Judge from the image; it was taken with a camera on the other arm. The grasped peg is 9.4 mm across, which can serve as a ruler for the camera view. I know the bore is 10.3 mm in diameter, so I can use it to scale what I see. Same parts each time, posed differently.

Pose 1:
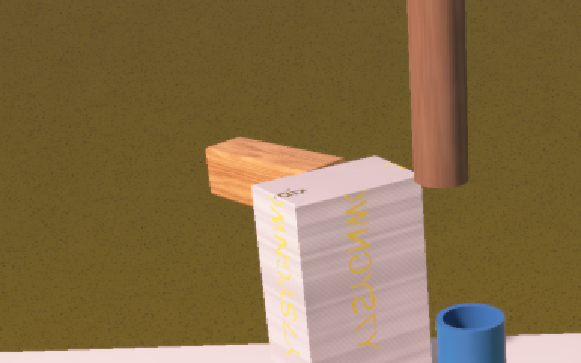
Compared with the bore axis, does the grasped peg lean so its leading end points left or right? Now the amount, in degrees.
Left, 1 degree
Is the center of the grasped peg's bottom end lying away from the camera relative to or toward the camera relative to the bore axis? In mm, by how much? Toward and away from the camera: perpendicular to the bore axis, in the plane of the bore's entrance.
Toward, 2.5 mm

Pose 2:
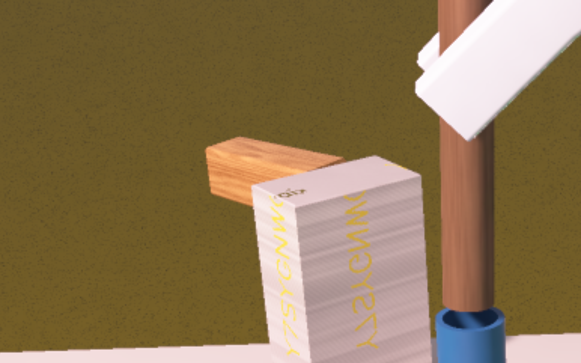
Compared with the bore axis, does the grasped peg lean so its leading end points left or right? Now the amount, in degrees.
Left, 2 degrees
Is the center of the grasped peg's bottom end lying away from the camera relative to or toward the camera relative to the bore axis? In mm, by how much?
Away, 0.1 mm
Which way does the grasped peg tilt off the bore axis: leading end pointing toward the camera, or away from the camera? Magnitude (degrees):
Toward, 2 degrees

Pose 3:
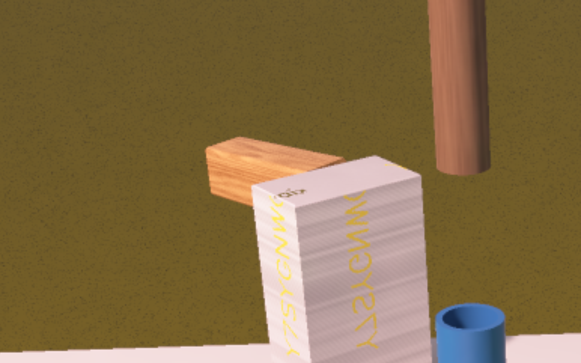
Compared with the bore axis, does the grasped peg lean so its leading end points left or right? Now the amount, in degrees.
0 degrees
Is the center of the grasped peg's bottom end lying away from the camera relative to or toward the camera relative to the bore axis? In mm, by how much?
0.0 mm
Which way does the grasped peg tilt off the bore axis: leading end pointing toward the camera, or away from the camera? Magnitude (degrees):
0 degrees

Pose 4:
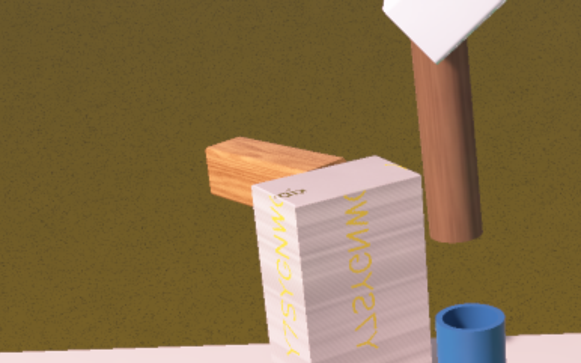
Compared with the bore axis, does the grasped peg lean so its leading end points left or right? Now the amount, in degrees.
Right, 2 degrees
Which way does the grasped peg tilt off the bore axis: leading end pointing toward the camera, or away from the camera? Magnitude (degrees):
Toward, 1 degree

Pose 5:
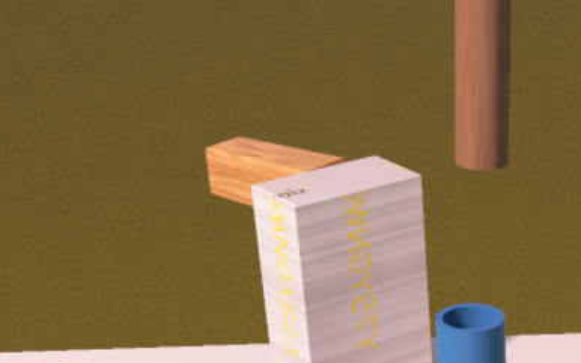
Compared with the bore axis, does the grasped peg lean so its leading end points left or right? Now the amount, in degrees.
Left, 3 degrees
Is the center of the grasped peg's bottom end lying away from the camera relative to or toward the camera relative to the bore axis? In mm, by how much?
Away, 6.4 mm
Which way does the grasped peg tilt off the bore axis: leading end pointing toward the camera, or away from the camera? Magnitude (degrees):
Toward, 1 degree
